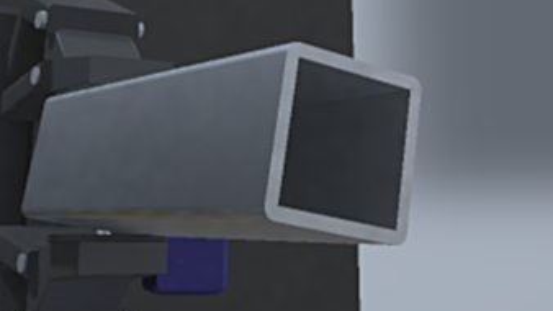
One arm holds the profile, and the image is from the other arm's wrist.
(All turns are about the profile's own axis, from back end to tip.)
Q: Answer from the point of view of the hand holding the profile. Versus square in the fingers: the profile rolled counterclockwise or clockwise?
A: Counterclockwise
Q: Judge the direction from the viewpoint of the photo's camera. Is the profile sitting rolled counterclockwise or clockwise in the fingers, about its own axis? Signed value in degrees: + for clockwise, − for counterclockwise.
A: 8.8
